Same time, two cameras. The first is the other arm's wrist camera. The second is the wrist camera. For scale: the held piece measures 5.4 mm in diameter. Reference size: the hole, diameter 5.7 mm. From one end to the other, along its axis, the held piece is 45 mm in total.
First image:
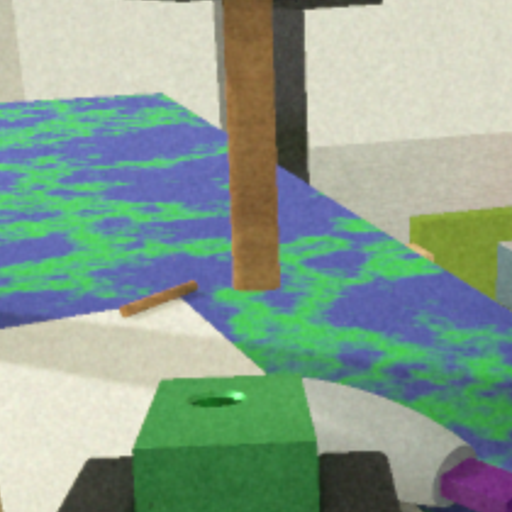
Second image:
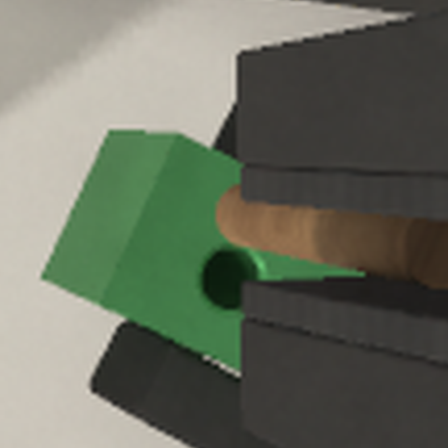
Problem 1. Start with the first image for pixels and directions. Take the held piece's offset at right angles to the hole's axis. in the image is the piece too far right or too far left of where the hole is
too far right
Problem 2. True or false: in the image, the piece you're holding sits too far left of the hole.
False
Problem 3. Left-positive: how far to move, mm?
5.1 mm
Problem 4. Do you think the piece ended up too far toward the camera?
No
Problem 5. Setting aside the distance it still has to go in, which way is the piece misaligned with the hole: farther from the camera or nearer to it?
Farther
